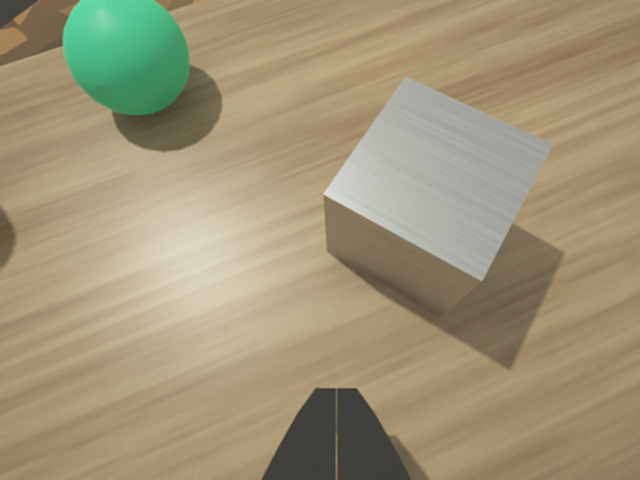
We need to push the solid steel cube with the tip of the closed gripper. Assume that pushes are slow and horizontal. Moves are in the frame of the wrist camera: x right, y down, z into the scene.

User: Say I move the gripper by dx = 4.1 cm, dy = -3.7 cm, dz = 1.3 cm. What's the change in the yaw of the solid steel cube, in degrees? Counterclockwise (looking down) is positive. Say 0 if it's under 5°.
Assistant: 34
